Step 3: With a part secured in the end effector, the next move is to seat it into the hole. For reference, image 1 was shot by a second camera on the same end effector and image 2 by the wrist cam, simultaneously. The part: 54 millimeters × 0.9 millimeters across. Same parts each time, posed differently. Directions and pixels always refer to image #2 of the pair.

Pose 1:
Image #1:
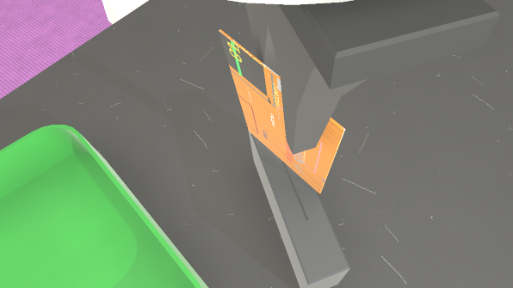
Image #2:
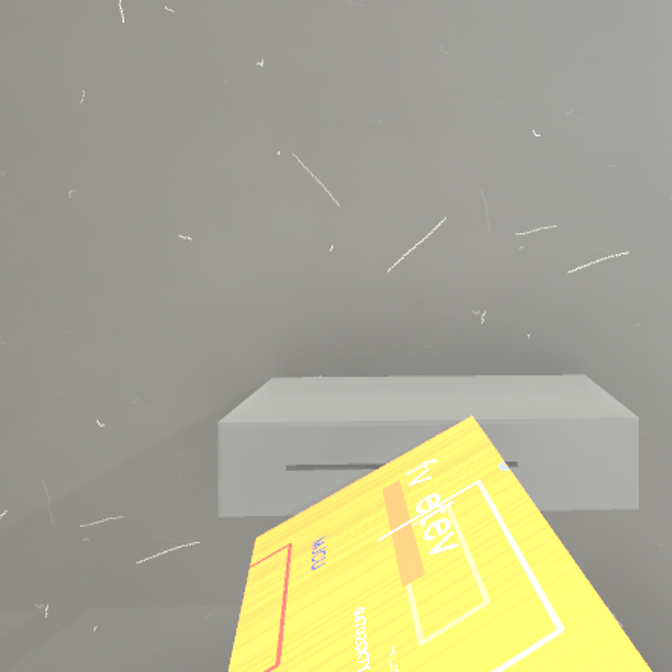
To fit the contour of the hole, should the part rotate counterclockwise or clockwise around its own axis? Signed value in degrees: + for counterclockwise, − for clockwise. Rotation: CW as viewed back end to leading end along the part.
-27

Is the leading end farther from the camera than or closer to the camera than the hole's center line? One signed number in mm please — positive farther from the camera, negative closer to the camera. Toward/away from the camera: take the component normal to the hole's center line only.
1.8

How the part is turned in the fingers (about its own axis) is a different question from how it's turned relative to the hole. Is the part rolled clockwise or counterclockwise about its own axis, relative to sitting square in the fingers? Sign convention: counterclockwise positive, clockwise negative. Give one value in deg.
26
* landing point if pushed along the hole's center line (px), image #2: (370, 468)

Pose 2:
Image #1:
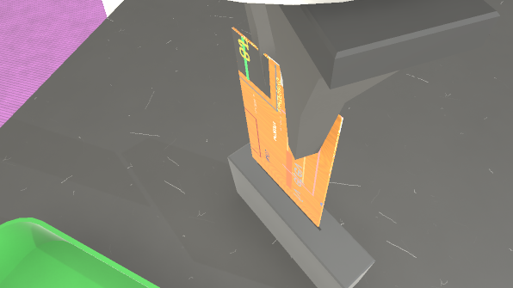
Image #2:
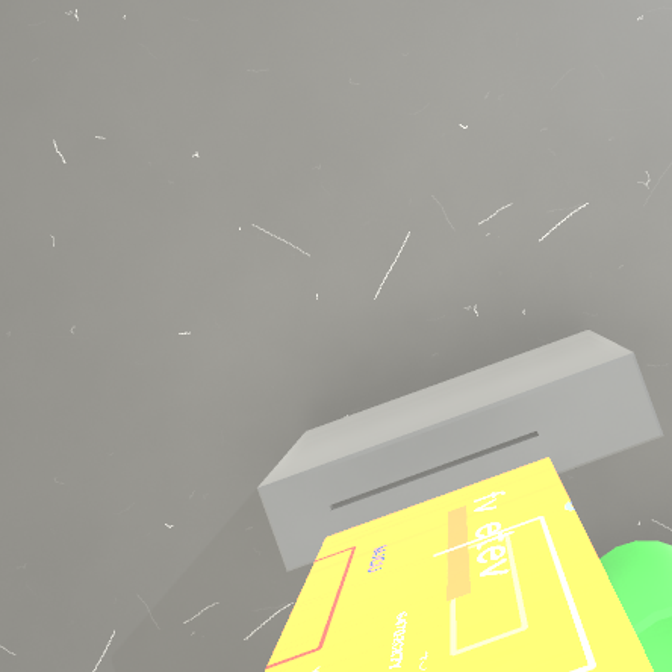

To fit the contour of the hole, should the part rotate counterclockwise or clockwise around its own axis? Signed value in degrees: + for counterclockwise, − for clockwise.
0

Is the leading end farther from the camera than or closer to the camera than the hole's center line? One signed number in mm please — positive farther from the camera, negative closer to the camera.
2.5

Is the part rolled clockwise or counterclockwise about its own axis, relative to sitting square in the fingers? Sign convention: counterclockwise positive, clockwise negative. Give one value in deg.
20
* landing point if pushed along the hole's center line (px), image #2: (439, 481)

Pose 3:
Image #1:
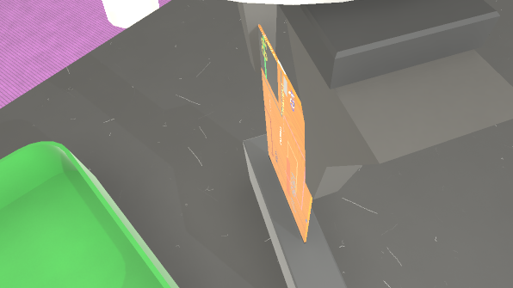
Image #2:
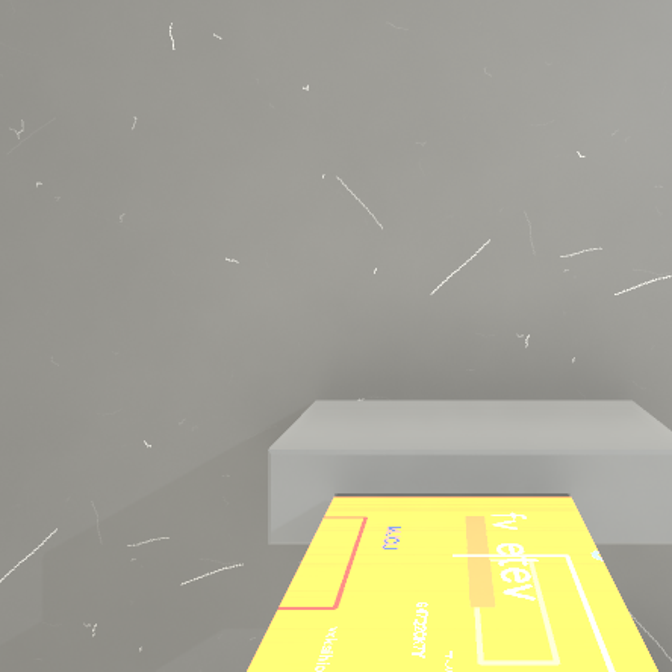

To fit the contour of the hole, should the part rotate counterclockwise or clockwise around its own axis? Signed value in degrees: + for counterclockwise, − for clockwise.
0

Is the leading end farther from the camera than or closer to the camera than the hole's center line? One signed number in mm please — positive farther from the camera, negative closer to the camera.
0.0

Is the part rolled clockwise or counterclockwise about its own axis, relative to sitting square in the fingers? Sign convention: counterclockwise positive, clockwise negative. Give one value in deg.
0
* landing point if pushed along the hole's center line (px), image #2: (452, 496)

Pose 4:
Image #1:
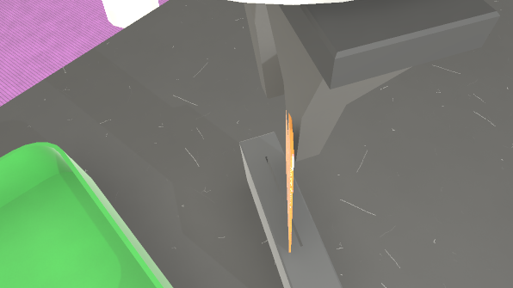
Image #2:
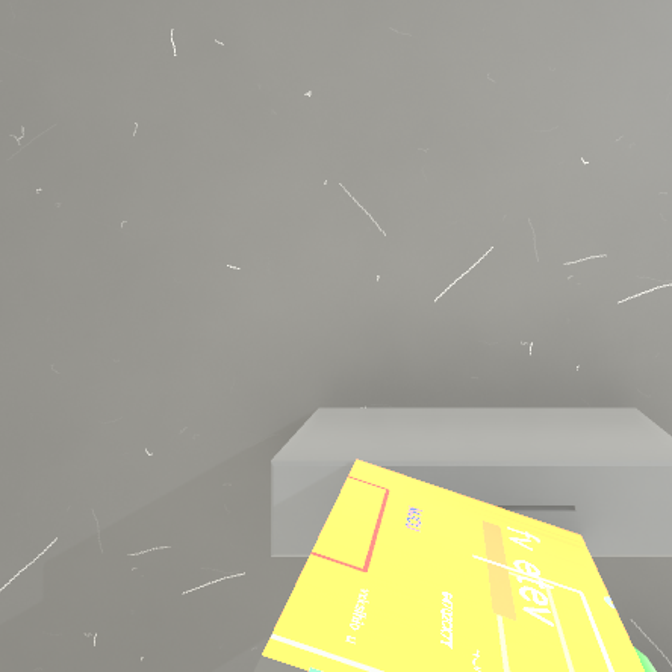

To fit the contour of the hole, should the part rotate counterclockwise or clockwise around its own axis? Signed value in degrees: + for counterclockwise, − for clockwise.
19

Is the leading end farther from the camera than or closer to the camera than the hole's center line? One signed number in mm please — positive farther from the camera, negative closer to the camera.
-2.1

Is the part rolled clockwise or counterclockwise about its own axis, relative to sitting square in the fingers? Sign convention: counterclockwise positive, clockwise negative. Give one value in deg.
-19
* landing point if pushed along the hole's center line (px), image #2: (468, 498)

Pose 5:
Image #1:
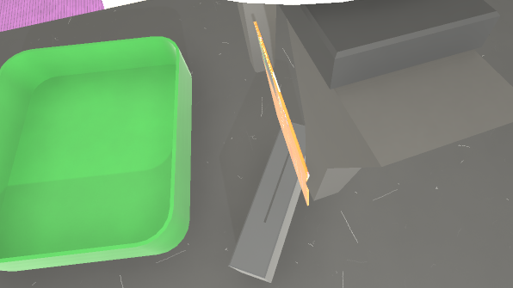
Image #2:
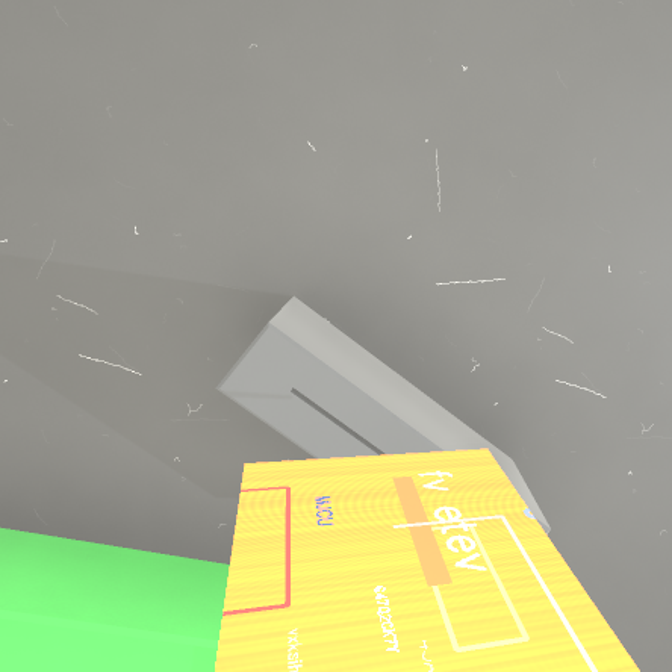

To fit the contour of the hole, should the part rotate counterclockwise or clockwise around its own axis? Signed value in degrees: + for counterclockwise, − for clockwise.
-35

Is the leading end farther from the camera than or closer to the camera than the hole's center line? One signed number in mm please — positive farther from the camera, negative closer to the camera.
-9.2

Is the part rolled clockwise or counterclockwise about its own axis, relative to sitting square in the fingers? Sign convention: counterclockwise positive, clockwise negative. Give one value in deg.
-5
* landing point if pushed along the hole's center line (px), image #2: (373, 414)
